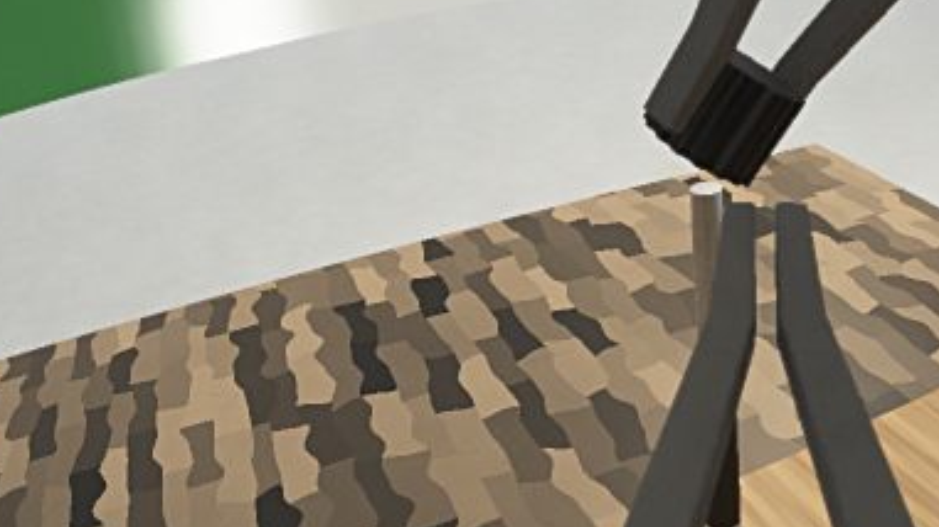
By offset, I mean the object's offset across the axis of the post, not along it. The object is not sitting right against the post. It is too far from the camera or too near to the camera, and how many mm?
Too near to the camera, by 10.4 mm.
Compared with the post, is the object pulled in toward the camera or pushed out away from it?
Pulled in
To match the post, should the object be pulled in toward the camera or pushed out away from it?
Pushed out
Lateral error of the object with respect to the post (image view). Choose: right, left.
Left
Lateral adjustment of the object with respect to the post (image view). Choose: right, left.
Right
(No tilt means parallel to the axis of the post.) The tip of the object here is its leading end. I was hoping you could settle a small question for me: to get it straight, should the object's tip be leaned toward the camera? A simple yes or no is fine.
No
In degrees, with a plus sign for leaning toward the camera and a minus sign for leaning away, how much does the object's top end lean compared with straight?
-4°
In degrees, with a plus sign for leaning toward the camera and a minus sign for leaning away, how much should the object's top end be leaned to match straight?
+4°
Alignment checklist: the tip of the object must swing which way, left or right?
right
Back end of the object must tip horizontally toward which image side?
Left
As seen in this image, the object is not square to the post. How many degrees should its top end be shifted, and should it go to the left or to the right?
35 degrees, to the left
